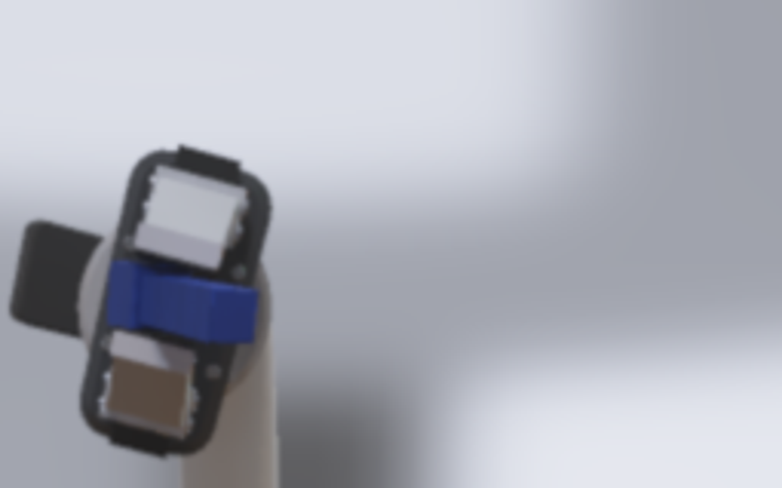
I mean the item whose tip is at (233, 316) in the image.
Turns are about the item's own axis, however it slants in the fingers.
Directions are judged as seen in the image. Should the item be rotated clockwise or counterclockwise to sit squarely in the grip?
clockwise

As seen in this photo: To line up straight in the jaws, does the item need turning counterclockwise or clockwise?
clockwise
